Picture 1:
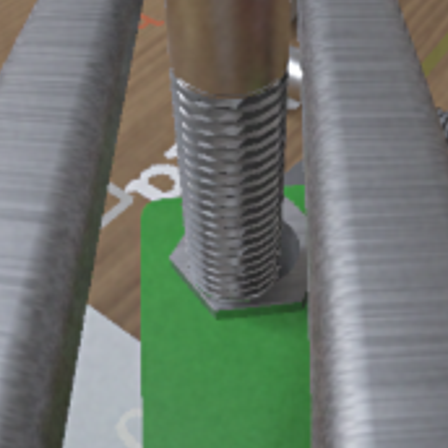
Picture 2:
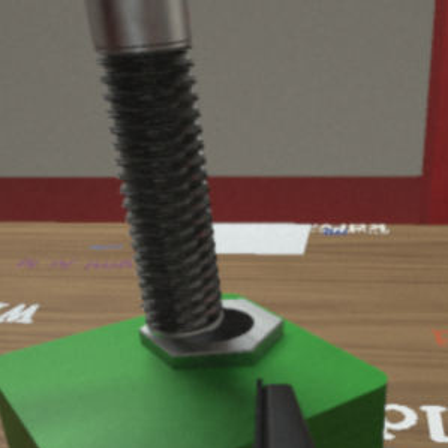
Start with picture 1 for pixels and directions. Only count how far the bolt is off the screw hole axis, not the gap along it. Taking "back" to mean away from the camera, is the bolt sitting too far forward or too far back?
too far forward

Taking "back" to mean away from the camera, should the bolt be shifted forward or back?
back

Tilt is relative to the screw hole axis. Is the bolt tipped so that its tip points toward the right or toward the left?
Its tip points toward the left.

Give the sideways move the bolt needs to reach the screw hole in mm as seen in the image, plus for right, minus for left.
+4 mm

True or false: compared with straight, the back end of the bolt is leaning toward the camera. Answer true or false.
true
